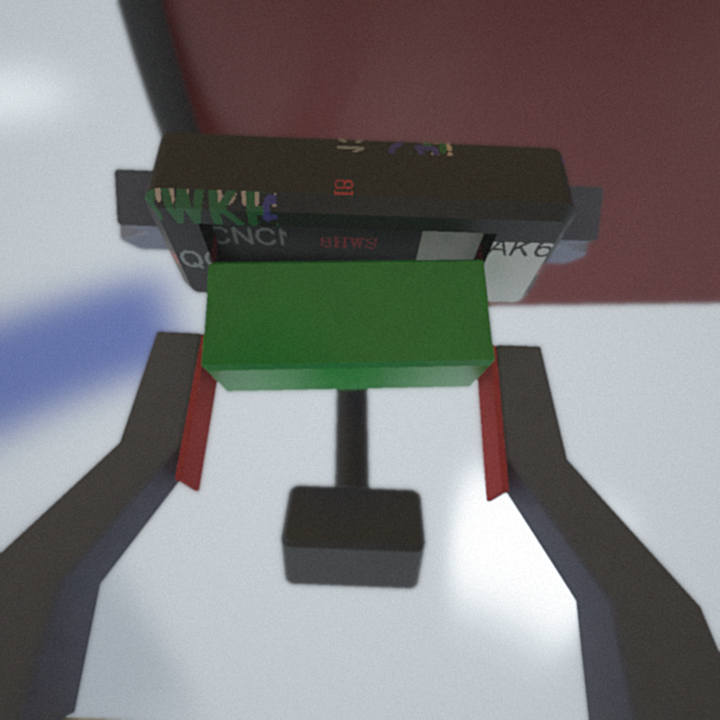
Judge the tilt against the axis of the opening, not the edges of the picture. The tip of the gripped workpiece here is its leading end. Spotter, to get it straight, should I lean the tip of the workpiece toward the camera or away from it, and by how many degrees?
Away from the camera, 8°
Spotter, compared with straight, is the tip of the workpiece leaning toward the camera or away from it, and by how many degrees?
Toward the camera, 8°
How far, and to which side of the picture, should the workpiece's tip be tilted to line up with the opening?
2° to the right
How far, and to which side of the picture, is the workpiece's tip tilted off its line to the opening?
2° to the left
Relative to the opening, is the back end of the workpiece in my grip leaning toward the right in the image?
Yes
